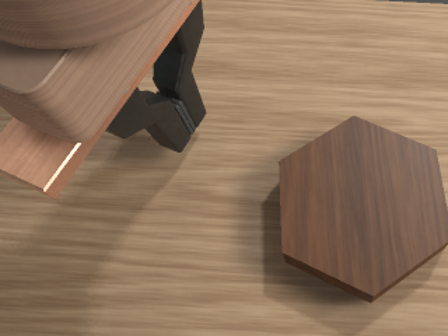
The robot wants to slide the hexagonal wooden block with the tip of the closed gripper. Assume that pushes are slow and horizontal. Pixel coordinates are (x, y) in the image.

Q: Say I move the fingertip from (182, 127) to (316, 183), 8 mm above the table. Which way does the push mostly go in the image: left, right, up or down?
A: right

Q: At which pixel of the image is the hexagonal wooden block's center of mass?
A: (361, 205)

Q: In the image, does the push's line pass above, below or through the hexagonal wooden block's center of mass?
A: Through it

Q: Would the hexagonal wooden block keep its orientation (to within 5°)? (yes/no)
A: yes
